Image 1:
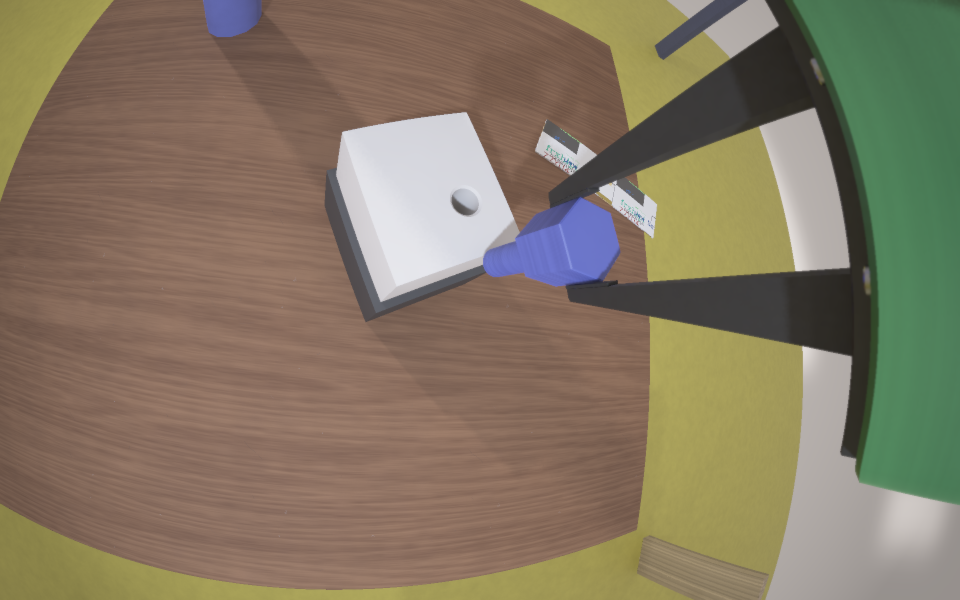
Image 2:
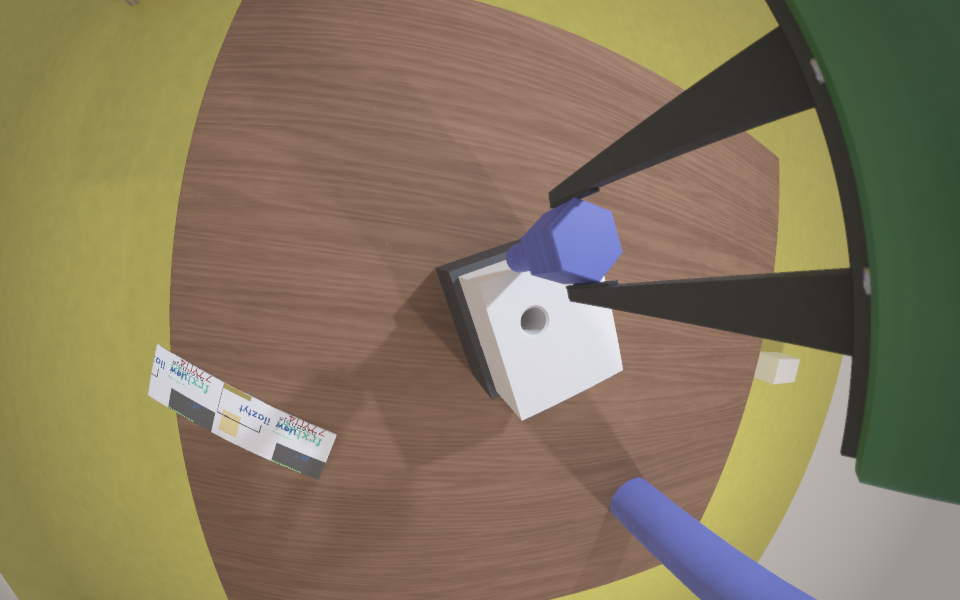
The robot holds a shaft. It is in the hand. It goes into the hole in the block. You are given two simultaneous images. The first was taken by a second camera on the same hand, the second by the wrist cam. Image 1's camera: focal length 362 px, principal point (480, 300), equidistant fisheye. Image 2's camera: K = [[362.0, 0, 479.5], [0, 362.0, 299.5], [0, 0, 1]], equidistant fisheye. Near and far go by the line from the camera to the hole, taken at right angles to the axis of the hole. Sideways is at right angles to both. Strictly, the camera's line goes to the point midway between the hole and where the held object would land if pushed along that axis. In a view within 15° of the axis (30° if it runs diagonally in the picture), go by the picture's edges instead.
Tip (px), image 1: (495, 262)
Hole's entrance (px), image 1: (466, 200)
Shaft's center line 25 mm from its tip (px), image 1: (521, 256)
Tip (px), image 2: (519, 258)
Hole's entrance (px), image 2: (534, 321)
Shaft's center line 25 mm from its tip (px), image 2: (536, 253)
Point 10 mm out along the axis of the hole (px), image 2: (541, 324)
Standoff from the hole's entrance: 4.5 mm
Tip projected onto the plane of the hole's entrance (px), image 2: (516, 258)
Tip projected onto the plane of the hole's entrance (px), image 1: (492, 264)

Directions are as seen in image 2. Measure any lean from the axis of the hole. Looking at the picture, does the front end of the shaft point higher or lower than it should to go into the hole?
lower

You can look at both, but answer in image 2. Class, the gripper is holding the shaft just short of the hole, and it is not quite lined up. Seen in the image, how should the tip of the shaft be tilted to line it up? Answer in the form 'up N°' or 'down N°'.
up 6°

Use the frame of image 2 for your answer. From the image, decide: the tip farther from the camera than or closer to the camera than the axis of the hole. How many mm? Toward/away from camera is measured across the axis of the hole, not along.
21.9 mm closer

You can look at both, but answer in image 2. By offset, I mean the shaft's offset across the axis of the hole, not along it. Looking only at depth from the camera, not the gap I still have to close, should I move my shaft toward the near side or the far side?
Toward the far side.

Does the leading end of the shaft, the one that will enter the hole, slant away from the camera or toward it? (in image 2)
away

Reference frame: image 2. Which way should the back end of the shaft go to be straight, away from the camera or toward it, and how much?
Away from the camera, 4 degrees.

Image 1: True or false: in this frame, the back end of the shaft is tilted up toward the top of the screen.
False

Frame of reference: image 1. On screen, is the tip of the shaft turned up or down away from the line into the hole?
up

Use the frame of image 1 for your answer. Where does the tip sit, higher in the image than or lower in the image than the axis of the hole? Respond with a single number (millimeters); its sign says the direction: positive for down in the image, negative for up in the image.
+37.1
